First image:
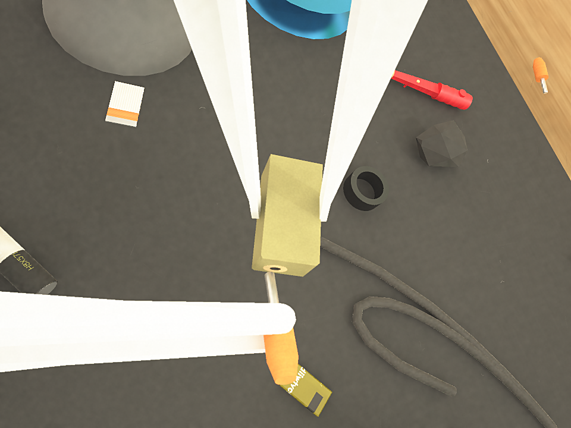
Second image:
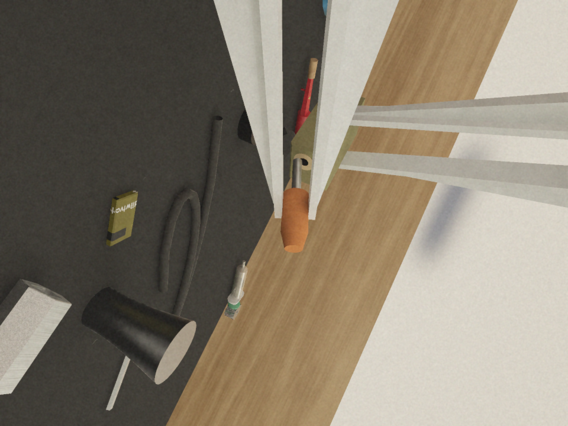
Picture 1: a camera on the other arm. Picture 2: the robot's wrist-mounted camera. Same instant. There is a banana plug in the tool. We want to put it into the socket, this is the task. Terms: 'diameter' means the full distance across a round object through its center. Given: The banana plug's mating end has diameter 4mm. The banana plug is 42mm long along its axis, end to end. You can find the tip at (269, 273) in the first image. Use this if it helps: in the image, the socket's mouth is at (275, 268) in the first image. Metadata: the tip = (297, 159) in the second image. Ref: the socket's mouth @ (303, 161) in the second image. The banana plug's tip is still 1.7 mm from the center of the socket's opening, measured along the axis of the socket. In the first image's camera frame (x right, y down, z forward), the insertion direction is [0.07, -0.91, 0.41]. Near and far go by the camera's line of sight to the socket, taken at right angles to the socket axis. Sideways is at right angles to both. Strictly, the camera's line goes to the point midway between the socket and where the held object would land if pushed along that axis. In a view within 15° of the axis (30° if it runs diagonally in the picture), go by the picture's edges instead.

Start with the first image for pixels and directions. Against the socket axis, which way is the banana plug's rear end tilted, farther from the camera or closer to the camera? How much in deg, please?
21° closer
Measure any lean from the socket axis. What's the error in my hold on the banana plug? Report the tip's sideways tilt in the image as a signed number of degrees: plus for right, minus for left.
-11°
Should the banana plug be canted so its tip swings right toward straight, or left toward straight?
Right
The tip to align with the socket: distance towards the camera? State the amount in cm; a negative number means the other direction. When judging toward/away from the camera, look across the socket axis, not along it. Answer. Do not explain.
0.2
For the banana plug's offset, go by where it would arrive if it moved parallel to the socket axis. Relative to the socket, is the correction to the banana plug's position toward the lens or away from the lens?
Toward the lens
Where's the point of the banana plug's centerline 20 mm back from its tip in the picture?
(276, 318)
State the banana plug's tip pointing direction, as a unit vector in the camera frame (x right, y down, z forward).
[-0.15, -0.71, 0.69]
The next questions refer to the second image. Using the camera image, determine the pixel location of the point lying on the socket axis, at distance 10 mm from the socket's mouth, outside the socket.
(294, 177)
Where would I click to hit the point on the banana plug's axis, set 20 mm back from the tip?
(295, 199)
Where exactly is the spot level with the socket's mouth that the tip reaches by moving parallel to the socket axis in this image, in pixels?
(299, 157)
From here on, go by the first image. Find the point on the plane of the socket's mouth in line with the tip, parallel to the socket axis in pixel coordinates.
(269, 269)
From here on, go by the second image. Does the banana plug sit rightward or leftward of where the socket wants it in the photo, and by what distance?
Leftward, 3 mm
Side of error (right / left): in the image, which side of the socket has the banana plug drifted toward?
Left
